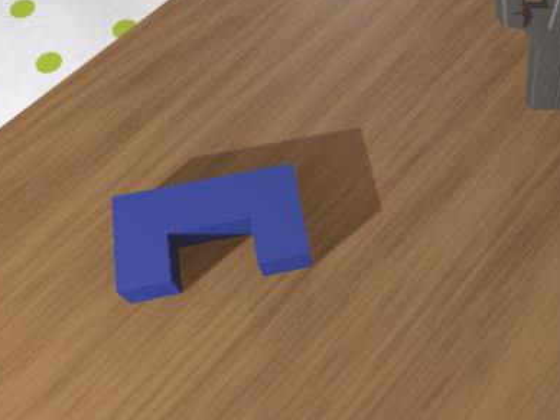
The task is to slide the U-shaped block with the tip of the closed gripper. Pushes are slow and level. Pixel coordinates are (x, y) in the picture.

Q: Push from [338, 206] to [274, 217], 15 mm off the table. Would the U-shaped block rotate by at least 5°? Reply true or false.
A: false
